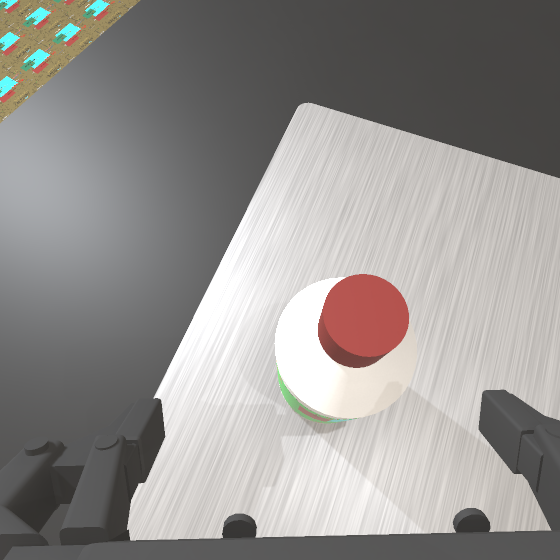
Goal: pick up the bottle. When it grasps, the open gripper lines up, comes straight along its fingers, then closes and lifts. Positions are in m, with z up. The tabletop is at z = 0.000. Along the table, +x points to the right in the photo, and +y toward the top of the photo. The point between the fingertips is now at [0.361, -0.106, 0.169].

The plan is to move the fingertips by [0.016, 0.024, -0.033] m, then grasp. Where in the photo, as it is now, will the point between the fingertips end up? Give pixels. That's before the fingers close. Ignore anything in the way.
[353, 347]

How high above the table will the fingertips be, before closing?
0.136 m

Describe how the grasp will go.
It's held firmly, and lifts cleanly.

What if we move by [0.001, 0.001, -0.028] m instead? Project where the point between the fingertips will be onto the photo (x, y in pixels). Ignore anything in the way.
[318, 414]

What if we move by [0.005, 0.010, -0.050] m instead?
[323, 393]

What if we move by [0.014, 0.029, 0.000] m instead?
[366, 309]

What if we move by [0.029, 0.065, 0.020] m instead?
[420, 166]
